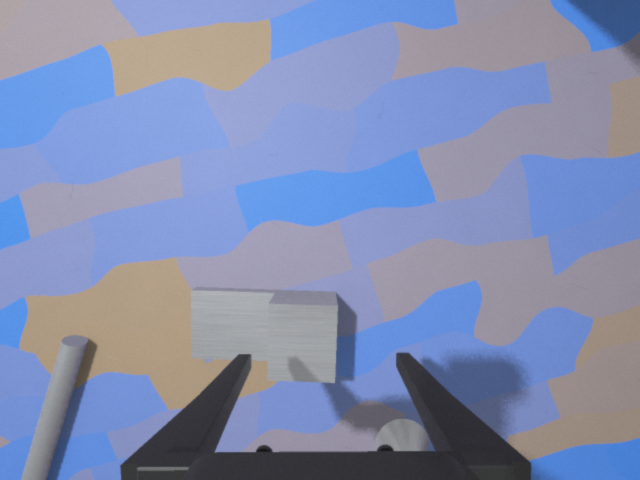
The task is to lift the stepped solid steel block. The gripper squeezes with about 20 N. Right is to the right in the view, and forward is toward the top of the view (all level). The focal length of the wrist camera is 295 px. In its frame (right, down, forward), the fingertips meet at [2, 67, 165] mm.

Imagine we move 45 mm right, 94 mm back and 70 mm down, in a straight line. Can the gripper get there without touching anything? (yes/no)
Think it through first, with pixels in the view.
Path of the gripper's tip: [323, 359] to [378, 428]
Height above the table: 86 mm to 17 mm
Nothing is in the way.
Answer: yes

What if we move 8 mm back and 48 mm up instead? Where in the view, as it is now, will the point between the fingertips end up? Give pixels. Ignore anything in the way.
[324, 438]

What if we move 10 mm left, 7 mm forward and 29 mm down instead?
[308, 327]

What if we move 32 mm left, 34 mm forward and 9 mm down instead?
[268, 296]

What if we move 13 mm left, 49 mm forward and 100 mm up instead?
[266, 369]
